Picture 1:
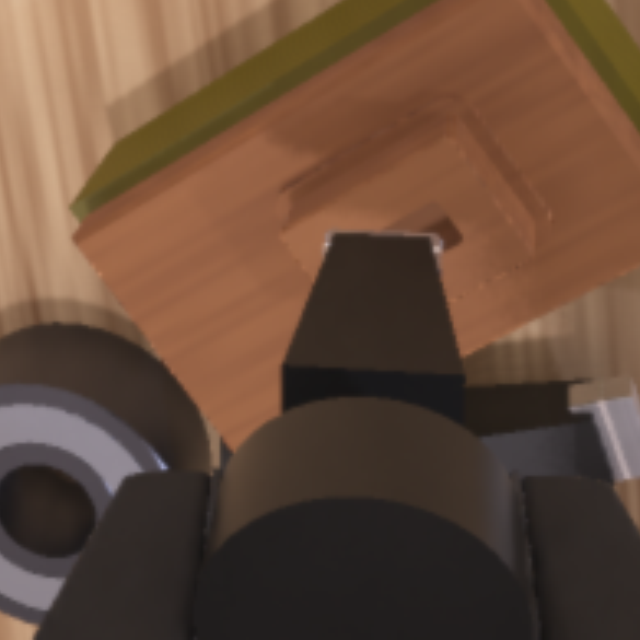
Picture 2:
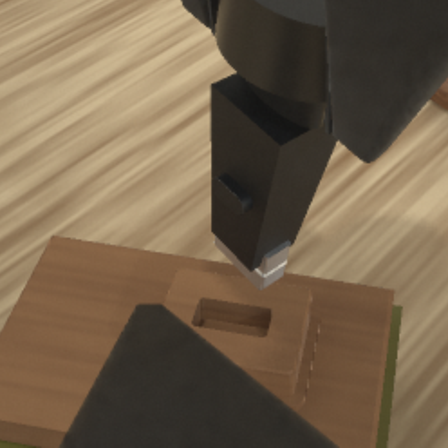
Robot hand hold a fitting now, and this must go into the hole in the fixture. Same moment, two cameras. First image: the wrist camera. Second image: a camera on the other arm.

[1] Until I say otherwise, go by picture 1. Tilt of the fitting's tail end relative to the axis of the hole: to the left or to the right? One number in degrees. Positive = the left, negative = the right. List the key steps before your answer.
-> Tip at [382, 252]
50 mm back along its center line: [367, 517]
If it were straight, that would be at [302, 552]
The difference has a component of 54.2 px to the right
At about 12.01 px/mm, that's 54.2 / 12.01 = 4.5 mm
Its tail end leans asin(4.5 / 50) = 5° that way, so its tip points to the left
So: -5
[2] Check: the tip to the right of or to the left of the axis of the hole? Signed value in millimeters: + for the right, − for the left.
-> -2.3
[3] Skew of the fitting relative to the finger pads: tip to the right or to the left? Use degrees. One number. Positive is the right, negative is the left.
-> 3
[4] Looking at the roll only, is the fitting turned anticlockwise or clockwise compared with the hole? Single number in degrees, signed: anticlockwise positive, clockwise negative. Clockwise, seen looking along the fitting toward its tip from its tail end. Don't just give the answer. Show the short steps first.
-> Across its tip, its midline runs from [328, 249] to [437, 255]
Matched to the hole, that would run from [338, 280] to [427, 224]
So it's rolled about 36° clockwise
So: -36
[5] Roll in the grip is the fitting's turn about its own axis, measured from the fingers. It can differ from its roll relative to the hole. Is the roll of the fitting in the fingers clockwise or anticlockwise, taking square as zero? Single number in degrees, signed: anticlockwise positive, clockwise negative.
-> -1
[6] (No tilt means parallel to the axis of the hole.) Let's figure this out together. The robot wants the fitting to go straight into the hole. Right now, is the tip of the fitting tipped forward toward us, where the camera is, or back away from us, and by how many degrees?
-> Back away from us, 6 degrees.
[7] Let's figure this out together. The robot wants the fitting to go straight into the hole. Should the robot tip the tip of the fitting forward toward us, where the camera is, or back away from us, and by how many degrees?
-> Forward toward us, 6 degrees.
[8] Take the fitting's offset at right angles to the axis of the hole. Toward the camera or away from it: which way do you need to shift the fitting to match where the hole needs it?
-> Away
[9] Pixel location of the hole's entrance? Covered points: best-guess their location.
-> [404, 245]
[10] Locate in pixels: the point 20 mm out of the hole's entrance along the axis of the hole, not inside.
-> [382, 335]
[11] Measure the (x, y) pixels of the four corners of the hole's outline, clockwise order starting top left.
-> [344, 250], [435, 199], [466, 240], [373, 290]
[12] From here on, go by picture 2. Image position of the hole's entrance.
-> [232, 317]
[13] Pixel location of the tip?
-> [248, 260]
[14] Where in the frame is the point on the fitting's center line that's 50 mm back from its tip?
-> [291, 46]
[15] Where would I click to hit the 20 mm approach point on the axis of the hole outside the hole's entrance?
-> [231, 242]
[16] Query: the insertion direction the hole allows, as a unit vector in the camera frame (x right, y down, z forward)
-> [-0.05, 0.82, 0.56]
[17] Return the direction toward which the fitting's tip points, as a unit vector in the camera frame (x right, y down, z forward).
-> [-0.18, 0.80, 0.57]
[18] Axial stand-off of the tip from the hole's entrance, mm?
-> 10.5 mm
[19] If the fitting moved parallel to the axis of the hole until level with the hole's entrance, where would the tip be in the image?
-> [247, 298]
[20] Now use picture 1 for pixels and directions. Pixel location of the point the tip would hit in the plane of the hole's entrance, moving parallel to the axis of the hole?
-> [394, 209]
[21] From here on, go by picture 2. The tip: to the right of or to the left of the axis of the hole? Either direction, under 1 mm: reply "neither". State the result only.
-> right
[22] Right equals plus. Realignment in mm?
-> -2.9 mm
